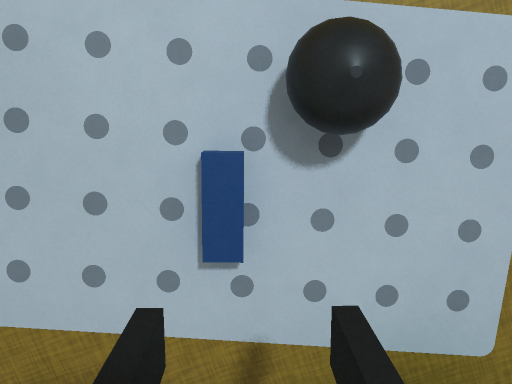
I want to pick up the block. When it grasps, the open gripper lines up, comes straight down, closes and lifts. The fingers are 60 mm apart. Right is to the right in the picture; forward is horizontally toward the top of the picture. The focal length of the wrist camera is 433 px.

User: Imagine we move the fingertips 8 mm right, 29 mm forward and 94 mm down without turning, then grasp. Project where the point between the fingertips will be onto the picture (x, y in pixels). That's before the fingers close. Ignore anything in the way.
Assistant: (262, 205)

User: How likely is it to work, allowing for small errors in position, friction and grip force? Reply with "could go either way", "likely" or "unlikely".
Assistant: unlikely
